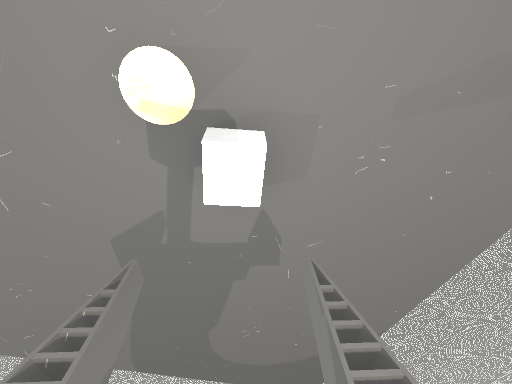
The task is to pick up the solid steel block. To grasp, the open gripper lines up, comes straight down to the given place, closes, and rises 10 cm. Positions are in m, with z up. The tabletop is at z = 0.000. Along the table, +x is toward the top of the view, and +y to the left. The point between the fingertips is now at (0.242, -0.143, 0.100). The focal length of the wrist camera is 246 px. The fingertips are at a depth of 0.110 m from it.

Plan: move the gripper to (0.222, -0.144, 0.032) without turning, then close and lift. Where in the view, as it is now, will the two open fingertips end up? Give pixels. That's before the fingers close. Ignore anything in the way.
(182, 213) and (283, 212)

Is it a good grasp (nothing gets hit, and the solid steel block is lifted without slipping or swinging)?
No

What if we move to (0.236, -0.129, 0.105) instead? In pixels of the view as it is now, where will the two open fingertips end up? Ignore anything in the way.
(107, 290) and (274, 286)

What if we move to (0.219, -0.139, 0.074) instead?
(159, 260) and (284, 258)

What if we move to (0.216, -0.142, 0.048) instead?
(176, 234) and (283, 232)

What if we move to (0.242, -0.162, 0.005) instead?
(210, 170) and (304, 170)
